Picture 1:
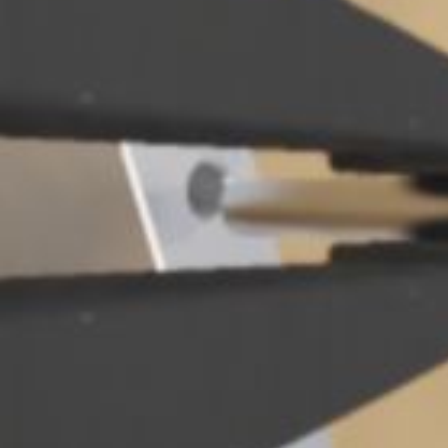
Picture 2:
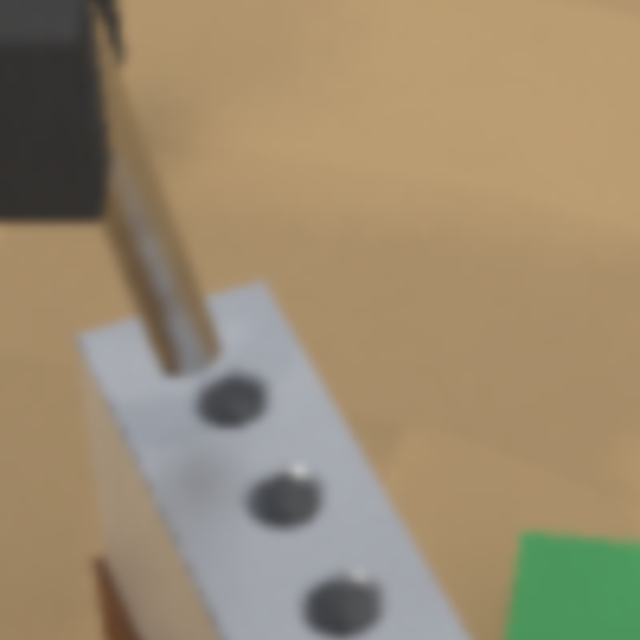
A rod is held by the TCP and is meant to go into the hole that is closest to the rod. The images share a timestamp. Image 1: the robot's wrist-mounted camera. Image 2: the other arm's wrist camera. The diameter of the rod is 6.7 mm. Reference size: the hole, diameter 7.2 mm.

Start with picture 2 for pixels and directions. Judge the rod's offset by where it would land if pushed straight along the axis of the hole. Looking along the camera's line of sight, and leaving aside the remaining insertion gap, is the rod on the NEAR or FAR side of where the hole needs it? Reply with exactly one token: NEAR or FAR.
NEAR

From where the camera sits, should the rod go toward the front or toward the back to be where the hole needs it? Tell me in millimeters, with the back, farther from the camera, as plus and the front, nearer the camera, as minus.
+2 mm

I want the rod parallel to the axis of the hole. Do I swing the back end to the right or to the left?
right

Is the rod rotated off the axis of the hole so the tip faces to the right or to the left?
right

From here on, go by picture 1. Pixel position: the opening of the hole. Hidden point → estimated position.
[210, 190]

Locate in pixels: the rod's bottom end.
[242, 208]

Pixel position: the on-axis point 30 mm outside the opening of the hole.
[407, 188]

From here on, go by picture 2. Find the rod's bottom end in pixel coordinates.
[189, 353]

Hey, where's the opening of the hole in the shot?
[231, 398]

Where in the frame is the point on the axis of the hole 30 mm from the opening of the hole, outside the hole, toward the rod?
[213, 168]

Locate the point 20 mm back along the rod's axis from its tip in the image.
[129, 201]

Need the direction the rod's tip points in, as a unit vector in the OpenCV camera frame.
[0.19, 0.68, 0.70]

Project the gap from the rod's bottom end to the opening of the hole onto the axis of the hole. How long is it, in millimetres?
8 mm

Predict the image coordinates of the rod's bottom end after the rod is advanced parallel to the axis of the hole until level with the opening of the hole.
[194, 414]

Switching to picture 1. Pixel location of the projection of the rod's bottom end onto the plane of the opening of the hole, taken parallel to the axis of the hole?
[190, 208]
